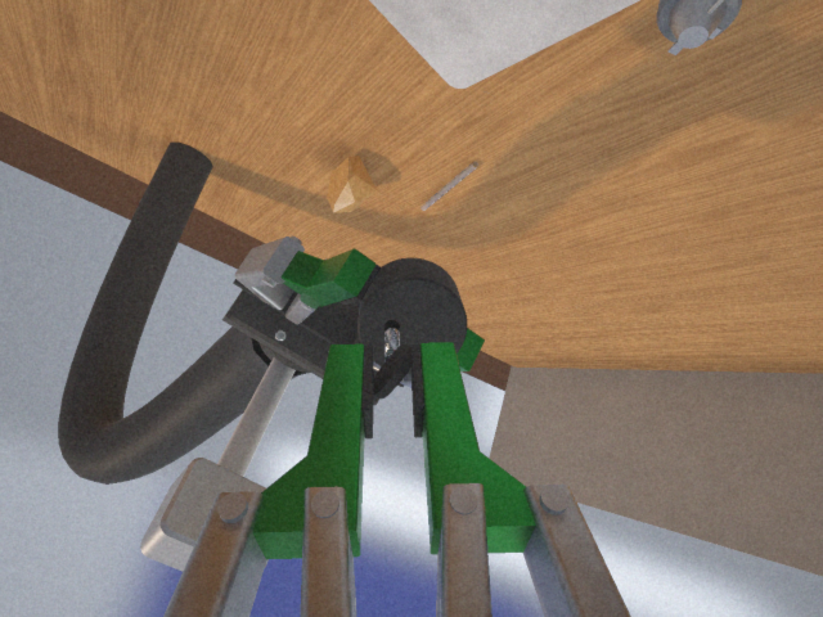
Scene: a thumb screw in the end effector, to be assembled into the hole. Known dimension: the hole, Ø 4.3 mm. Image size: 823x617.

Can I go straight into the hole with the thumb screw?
Yes. It's lined up and straight, so guide it straight in.
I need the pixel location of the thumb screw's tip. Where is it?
(392, 334)
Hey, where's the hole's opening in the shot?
(391, 326)
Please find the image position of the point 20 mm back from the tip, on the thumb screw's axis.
(392, 375)
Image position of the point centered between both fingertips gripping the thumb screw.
(392, 360)
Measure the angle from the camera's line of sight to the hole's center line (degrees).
27°
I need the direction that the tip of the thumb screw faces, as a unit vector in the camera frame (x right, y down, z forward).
[-0.03, -0.43, 0.90]
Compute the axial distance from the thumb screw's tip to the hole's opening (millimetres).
4.3 mm
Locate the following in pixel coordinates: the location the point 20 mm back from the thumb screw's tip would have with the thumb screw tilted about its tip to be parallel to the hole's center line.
(392, 375)
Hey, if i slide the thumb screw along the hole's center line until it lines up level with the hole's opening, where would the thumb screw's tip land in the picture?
(392, 326)
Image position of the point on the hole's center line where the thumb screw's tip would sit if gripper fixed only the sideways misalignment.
(391, 334)
